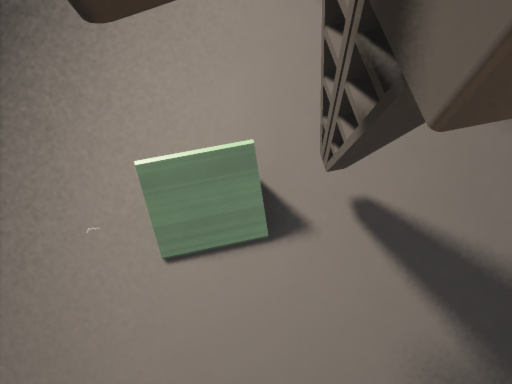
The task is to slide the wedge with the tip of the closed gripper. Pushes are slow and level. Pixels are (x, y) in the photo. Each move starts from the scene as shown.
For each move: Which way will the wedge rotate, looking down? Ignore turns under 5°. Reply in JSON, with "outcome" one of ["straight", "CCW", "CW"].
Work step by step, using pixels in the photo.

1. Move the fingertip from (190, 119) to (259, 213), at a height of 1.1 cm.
Center of mass: (205, 196)
Looking along the push, its line passes 1.8 cm left of the center of mass.
Pushing on the left turns it clockwise.
Answer: {"outcome": "CW"}

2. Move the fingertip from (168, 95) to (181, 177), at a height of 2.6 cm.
Center of mass: (205, 196)
Looking along the push, its line passes 0.9 cm right of the center of mass.
Pushing on the right turns it counterclockwise.
Answer: {"outcome": "CCW"}

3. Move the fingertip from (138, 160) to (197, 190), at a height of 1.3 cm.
Center of mass: (205, 196)
The line of the push goes through the center of mass.
The fingertip meets that side 49° from head-on, so it slides along it, and the force ends up right of the center of mass.
That turns it counterclockwise.
Answer: {"outcome": "CCW"}
